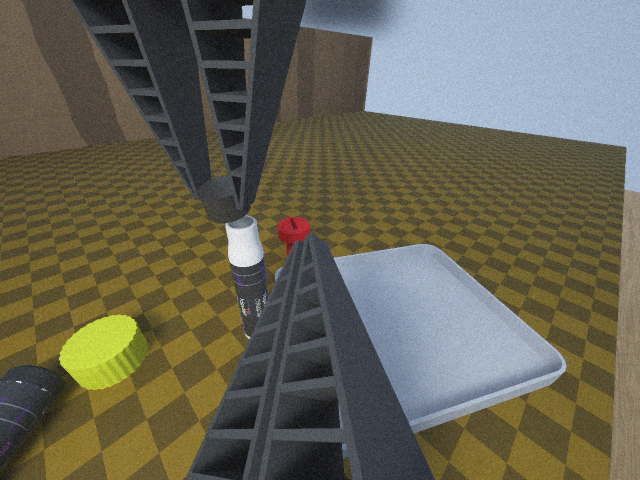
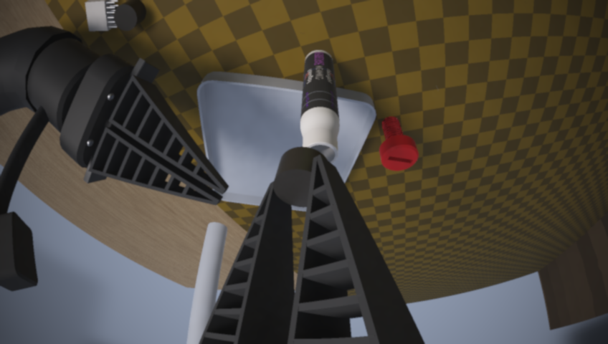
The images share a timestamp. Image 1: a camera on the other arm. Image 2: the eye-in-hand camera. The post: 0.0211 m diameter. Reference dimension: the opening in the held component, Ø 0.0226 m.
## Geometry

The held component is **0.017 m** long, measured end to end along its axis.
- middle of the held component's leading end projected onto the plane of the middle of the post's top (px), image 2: (305, 146)
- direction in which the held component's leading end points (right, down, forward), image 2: [0.13, -0.68, 0.73]
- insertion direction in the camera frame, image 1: [-0.02, 0.83, 0.56]
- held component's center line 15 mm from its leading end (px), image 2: (300, 186)

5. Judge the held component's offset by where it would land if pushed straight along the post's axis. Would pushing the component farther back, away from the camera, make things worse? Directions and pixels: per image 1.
No

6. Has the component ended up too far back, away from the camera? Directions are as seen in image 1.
No
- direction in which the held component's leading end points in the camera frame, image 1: [0.07, 0.74, 0.67]
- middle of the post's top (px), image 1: (241, 222)
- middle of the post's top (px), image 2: (320, 155)
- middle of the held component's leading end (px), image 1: (229, 210)
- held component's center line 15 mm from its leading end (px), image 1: (221, 189)
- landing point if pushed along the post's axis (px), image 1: (233, 230)
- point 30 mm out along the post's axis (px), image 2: (320, 198)
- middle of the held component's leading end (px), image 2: (304, 166)
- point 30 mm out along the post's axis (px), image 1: (234, 180)

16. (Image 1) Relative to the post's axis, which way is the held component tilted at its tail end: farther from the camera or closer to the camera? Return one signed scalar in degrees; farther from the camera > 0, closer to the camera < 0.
-6.5

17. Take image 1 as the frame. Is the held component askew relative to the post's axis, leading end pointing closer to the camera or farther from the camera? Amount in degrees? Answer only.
farther, 6.5°
